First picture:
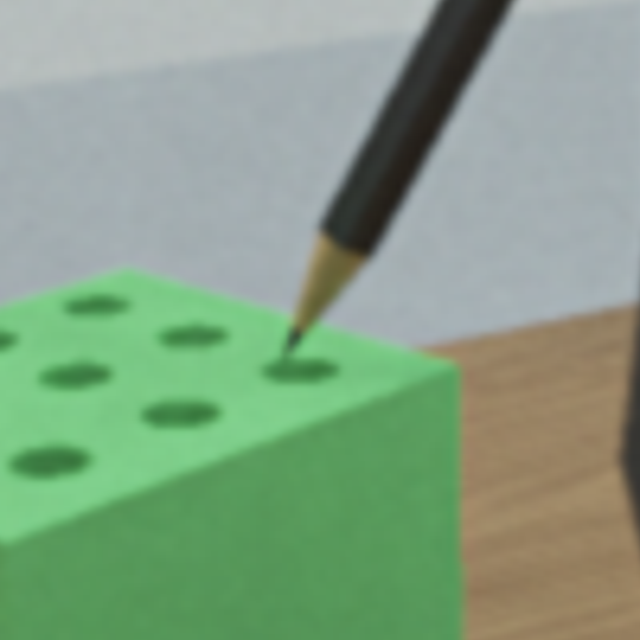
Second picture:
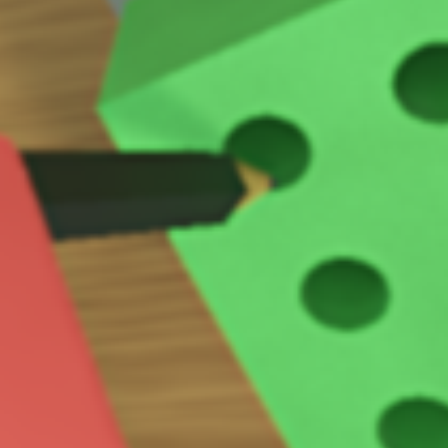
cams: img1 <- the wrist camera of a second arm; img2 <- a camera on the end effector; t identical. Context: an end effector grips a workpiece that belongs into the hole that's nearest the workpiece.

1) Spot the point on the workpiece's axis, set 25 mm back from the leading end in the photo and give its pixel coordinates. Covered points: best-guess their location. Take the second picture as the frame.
(194, 187)
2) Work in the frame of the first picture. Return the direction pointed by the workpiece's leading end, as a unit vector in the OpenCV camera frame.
[-0.39, 0.81, 0.43]
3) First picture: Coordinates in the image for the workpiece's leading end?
(285, 354)
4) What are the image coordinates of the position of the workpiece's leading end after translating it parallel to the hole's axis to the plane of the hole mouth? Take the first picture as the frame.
(285, 363)
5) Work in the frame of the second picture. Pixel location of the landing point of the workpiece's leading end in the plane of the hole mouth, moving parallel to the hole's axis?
(272, 179)
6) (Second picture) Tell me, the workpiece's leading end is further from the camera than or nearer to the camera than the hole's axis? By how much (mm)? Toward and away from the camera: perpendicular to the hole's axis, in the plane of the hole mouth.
3.9 mm further
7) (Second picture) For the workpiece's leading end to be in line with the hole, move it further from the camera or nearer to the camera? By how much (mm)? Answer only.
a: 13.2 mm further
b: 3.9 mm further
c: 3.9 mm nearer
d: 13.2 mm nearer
c
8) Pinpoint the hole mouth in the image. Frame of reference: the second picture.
(266, 153)
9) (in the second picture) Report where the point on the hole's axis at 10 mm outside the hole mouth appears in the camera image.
(267, 180)
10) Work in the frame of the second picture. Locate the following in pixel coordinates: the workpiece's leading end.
(272, 183)
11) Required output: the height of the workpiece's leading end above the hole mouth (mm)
1.3
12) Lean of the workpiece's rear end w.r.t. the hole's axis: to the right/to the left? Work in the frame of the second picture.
Left
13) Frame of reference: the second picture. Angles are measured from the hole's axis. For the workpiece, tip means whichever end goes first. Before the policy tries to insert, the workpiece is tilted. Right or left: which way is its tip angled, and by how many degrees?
Right, 21 degrees
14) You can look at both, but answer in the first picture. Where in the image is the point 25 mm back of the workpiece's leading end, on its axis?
(360, 216)
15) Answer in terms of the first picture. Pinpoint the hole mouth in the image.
(299, 370)
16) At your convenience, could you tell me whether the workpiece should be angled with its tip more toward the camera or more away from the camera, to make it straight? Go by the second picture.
Toward
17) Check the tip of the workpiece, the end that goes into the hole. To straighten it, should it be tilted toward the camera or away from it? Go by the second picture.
Toward the camera
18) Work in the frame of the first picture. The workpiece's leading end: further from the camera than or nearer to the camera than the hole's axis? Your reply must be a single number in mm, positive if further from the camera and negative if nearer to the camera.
3.4
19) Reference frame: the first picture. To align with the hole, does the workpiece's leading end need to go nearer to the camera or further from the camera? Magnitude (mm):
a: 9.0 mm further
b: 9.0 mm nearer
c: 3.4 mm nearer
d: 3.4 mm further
c
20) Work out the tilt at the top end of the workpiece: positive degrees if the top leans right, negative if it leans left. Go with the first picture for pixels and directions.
+27°
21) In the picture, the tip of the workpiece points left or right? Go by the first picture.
left
